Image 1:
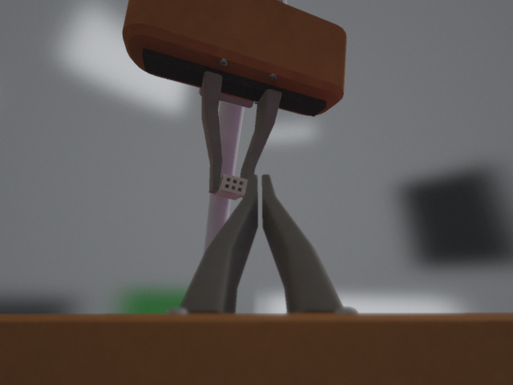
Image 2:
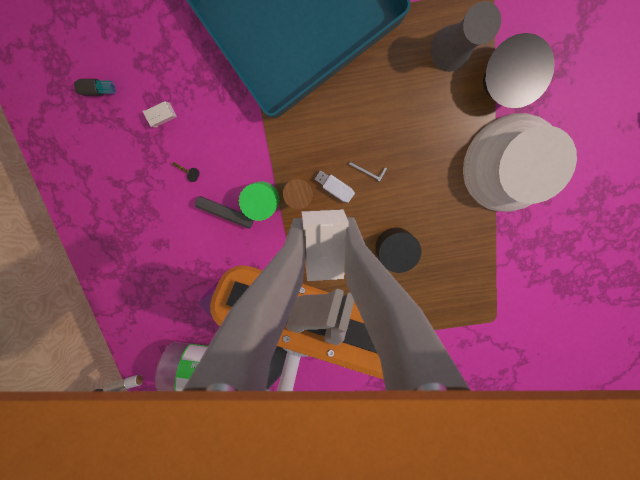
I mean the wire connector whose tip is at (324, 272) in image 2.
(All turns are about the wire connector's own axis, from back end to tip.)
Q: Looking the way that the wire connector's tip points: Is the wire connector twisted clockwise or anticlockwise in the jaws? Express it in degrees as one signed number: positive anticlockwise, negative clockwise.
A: 7
